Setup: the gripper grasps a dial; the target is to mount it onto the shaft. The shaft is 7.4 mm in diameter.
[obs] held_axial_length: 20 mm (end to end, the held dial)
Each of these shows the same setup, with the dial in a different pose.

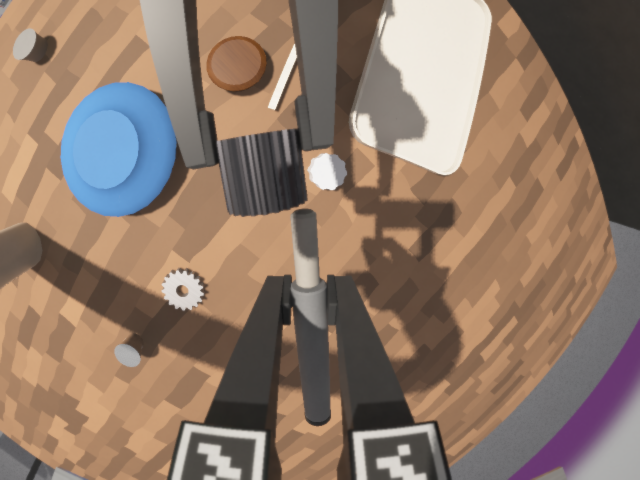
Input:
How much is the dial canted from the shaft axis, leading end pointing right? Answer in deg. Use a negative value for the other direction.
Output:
3
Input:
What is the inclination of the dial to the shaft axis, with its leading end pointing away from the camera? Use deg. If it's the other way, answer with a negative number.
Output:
-2
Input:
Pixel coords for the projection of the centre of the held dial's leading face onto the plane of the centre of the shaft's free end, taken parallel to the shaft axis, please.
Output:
(268, 212)
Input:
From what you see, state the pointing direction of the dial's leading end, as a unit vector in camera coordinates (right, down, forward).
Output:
[0.12, 0.93, 0.35]

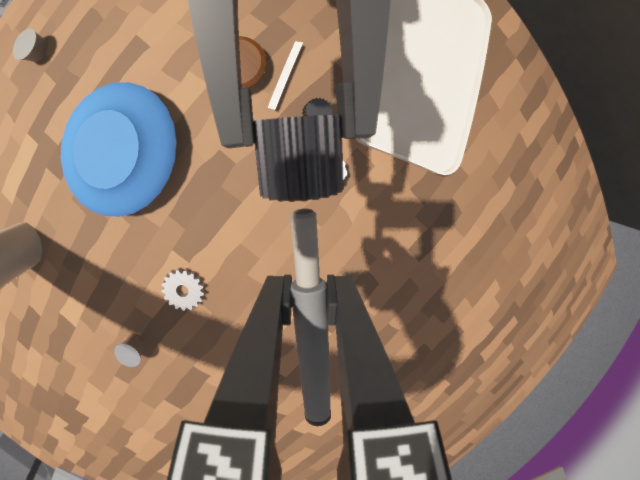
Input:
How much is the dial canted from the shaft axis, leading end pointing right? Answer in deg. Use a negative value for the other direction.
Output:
0
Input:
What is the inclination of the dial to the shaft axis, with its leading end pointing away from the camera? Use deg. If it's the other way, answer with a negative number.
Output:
0
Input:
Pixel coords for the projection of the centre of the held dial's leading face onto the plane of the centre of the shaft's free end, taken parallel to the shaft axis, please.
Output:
(303, 211)
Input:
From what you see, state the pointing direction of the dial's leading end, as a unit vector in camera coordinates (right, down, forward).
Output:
[0.06, 0.92, 0.38]

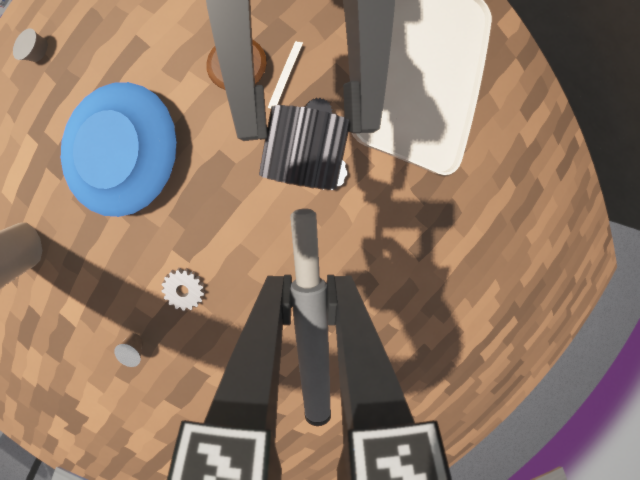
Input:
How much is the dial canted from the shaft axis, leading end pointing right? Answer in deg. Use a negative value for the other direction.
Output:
-15
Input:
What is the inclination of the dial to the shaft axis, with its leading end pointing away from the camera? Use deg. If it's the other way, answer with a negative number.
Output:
-5
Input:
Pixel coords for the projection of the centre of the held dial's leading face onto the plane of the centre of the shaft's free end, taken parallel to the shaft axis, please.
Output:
(299, 205)
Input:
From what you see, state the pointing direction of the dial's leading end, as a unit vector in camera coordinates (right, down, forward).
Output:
[-0.19, 0.94, 0.28]

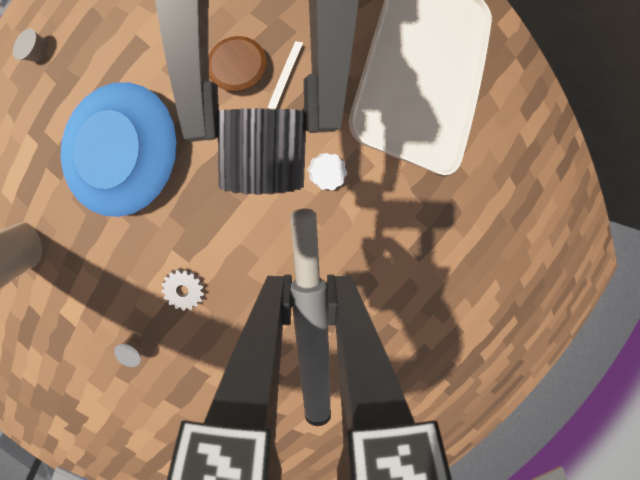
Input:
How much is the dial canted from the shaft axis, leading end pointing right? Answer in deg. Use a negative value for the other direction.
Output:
-6
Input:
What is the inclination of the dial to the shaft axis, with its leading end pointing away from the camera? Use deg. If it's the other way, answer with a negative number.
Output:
-1
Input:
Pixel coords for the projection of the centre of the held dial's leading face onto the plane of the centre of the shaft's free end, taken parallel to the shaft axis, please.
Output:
(264, 215)
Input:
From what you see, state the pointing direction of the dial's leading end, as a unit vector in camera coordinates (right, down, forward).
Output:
[-0.04, 0.93, 0.36]

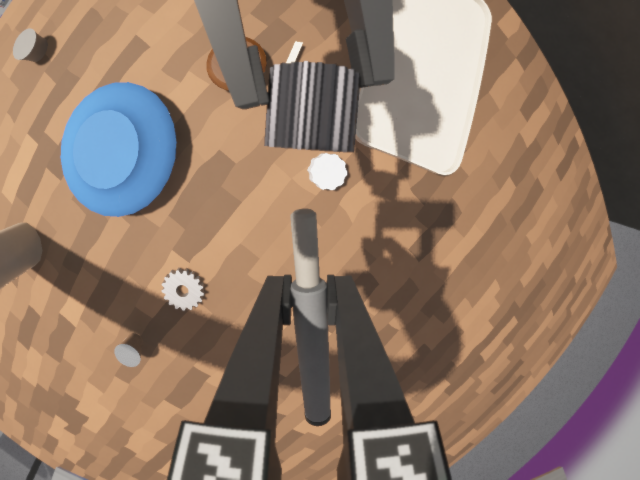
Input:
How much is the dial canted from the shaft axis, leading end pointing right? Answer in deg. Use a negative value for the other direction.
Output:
-8
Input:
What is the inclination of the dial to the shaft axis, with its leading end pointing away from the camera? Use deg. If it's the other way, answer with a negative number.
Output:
-3
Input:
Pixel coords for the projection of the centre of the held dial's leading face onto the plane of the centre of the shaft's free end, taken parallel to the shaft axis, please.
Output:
(313, 213)
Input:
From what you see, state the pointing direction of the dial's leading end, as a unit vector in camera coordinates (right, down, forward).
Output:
[-0.08, 0.94, 0.33]

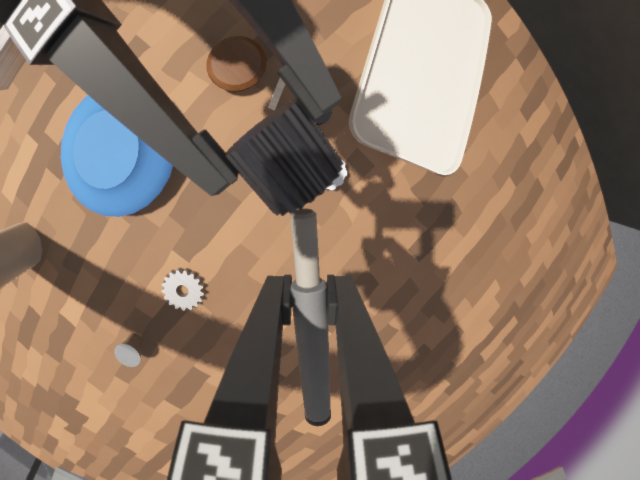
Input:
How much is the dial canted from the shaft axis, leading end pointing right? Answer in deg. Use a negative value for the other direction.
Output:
32
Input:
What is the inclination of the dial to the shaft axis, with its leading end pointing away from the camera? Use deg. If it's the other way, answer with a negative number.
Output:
10
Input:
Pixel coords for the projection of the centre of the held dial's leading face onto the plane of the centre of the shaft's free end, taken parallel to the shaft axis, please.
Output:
(308, 213)
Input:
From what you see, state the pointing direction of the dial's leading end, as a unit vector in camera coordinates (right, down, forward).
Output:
[0.57, 0.68, 0.46]

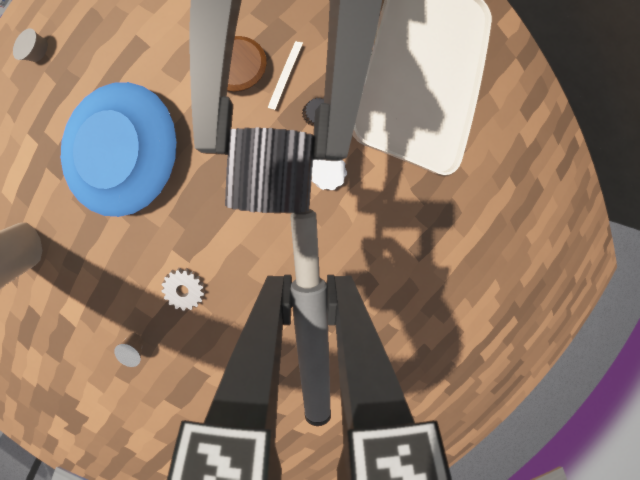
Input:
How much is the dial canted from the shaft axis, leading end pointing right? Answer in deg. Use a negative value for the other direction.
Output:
-9
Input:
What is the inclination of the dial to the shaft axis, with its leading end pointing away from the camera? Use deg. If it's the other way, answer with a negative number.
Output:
-9
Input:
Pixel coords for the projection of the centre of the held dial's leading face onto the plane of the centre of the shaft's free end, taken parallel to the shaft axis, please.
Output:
(268, 216)
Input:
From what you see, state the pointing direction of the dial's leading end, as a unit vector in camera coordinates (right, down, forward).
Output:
[-0.08, 0.97, 0.22]

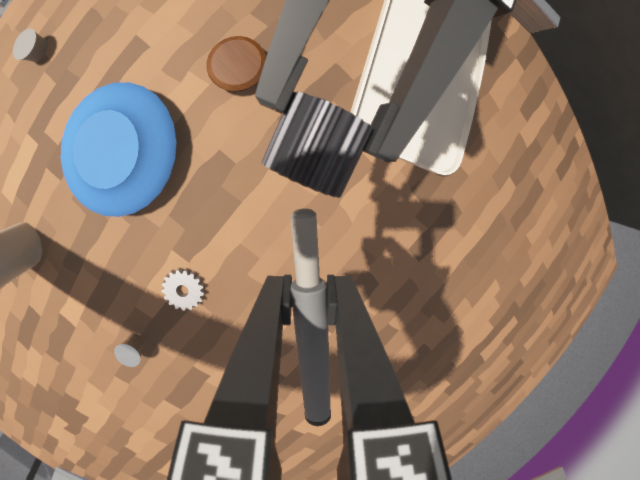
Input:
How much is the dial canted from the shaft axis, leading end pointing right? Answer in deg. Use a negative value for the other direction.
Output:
-28
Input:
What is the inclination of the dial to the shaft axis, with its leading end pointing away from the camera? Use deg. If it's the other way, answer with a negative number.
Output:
-3
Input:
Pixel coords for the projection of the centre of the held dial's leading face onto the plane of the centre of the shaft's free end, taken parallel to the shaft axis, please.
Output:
(303, 213)
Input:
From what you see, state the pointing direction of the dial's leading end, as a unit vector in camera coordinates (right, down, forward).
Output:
[-0.41, 0.86, 0.29]
